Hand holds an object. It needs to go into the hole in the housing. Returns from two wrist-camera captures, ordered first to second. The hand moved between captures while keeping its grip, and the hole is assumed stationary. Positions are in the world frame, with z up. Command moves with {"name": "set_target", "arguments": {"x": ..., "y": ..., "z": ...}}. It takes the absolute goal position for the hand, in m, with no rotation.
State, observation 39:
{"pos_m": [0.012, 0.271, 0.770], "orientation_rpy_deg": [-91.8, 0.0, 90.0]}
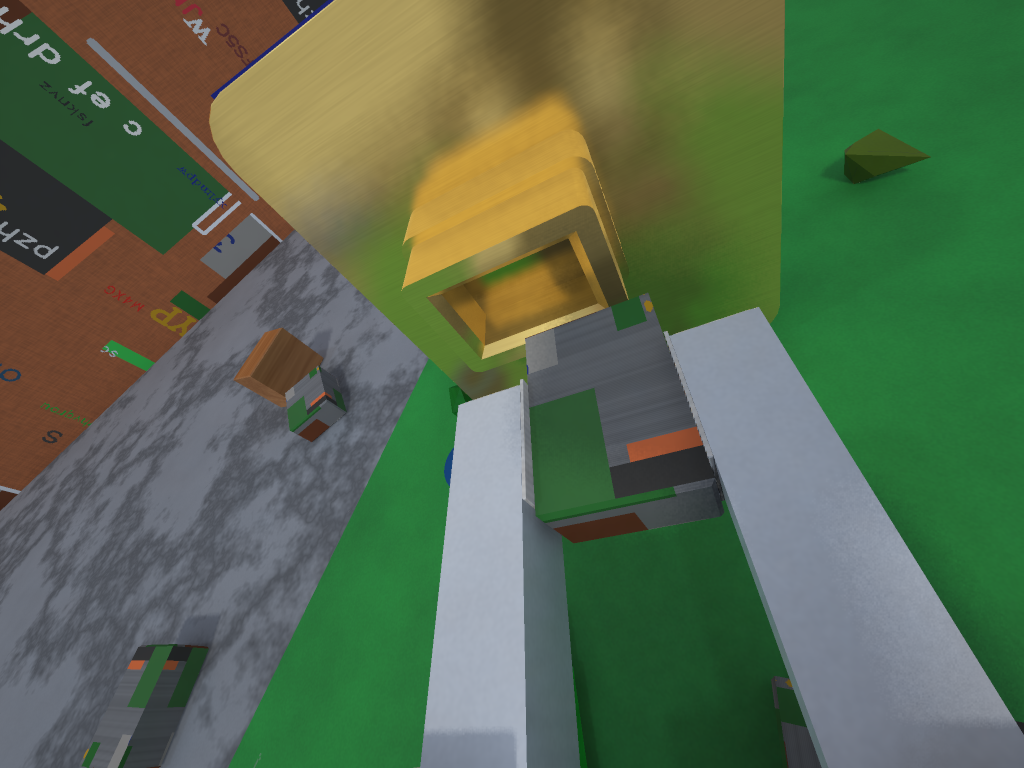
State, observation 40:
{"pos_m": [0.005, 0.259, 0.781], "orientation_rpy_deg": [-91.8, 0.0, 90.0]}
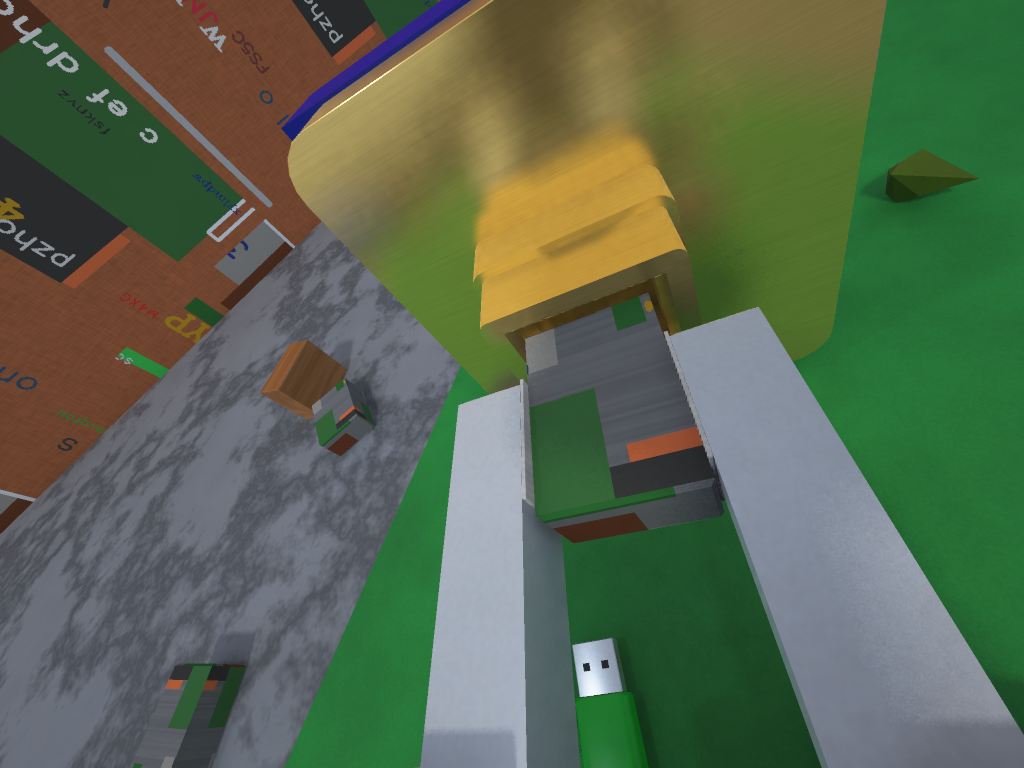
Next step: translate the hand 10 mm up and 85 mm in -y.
{"name": "set_target", "arguments": {"x": 0.005, "y": 0.174, "z": 0.791}}
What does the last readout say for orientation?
[-91.8, 0.0, 90.0]
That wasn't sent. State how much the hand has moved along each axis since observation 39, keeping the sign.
[-0.007, -0.012, 0.011]
